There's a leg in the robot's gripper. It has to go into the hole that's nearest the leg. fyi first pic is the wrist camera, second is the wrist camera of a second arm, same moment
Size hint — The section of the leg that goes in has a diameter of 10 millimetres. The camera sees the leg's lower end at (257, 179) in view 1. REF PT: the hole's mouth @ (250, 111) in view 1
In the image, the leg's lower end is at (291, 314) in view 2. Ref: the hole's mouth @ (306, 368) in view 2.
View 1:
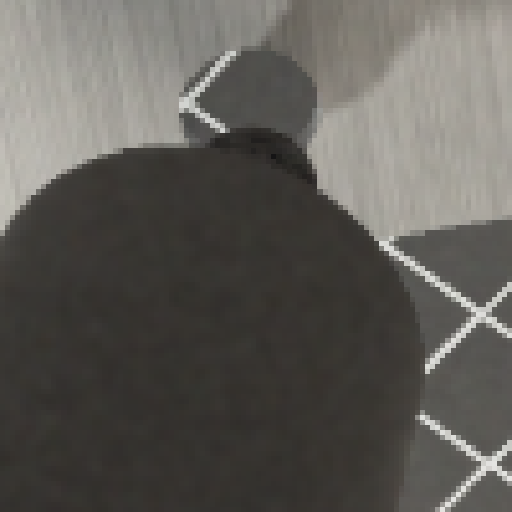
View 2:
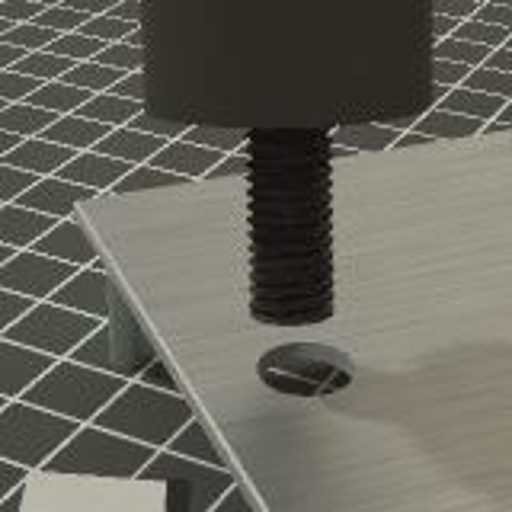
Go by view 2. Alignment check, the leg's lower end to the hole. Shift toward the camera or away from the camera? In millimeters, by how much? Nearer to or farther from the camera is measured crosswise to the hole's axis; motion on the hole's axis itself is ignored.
0 mm
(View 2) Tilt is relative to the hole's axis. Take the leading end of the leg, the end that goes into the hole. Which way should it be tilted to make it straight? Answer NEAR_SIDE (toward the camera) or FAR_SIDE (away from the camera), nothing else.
FAR_SIDE
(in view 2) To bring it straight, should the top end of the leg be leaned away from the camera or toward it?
Lean it 15 degrees toward the camera.
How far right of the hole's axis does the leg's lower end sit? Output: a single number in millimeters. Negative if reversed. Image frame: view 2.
-2
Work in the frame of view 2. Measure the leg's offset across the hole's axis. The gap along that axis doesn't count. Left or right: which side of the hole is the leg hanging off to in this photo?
left
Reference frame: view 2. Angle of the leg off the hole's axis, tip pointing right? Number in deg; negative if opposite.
2
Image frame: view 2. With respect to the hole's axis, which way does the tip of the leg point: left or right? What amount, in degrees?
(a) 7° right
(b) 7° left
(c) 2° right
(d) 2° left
c
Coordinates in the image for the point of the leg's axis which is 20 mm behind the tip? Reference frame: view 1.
(209, 315)
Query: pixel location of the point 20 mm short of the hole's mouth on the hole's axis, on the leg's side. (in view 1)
(274, 247)
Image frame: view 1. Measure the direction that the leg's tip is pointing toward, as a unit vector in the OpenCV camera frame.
[0.26, -0.35, 0.90]
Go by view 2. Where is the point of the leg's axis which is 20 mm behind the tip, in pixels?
(288, 140)
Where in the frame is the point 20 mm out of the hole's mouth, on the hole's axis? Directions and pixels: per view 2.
(309, 215)
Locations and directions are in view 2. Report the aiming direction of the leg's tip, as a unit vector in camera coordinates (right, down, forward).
[0.03, 0.97, 0.23]
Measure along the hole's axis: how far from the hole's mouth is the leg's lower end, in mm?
7 mm
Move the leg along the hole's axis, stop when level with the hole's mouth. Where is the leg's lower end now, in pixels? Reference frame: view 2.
(290, 369)
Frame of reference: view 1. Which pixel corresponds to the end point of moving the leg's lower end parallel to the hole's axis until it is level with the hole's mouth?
(248, 131)
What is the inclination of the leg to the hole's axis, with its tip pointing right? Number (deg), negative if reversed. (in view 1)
15
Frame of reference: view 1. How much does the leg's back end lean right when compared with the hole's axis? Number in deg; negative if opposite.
-15
